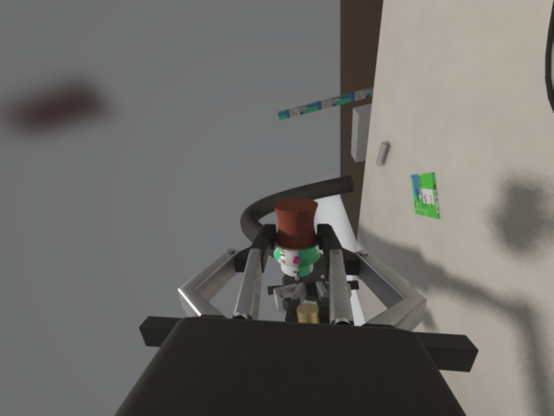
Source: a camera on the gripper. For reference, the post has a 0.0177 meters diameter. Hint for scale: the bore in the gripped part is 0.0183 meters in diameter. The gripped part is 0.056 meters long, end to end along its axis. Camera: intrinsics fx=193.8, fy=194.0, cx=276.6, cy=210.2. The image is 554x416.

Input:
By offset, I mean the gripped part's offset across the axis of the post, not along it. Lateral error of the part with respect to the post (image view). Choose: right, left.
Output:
Left
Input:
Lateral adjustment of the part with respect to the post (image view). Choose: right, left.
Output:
Right
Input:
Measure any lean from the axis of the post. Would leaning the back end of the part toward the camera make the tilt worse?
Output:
Yes
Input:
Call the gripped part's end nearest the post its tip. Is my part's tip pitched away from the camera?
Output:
Yes.
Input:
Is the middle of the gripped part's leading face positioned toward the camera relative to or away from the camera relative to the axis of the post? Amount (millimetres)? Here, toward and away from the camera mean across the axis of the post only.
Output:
away, 3 mm
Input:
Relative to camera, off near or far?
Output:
Far
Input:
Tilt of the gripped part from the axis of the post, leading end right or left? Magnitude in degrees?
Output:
left, 5.5 degrees
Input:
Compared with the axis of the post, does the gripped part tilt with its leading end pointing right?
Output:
no
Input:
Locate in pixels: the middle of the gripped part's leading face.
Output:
(297, 266)
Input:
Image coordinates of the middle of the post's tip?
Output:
(307, 308)
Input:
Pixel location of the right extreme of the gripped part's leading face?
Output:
(312, 266)
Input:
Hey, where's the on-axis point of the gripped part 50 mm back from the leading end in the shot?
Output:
(295, 211)
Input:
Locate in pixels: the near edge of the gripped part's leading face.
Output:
(297, 277)
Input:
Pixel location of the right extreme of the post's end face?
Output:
(317, 307)
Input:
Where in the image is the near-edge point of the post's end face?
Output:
(308, 314)
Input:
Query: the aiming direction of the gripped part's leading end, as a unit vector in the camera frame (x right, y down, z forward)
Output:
[0.06, 0.94, 0.33]
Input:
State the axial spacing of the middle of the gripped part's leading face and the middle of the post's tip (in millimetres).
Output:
34 mm
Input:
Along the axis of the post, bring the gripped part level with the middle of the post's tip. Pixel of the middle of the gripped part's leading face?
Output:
(302, 306)
